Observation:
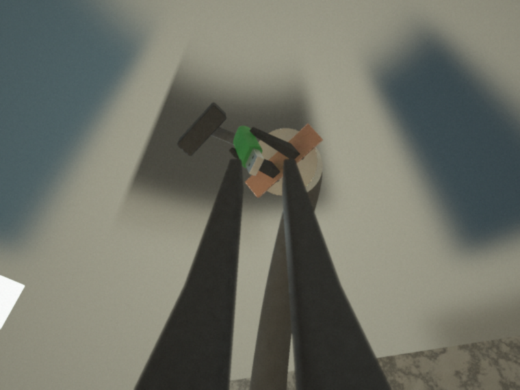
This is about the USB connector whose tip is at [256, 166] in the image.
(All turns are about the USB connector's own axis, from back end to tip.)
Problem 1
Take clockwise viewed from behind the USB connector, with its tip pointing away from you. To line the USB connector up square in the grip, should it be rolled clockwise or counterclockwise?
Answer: counterclockwise

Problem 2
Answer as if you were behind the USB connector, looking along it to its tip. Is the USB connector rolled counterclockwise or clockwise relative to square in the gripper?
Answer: clockwise
